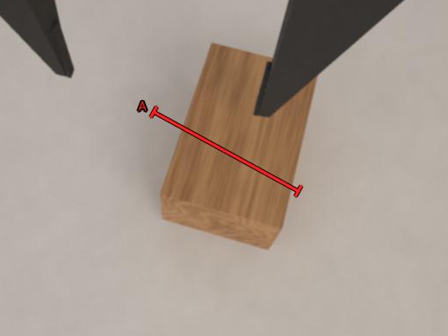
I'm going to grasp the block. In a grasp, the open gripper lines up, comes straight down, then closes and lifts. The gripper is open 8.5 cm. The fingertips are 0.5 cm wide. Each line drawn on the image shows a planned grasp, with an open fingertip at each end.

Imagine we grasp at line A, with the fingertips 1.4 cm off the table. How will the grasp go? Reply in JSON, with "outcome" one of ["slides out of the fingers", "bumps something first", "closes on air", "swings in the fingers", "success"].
{"outcome": "success"}
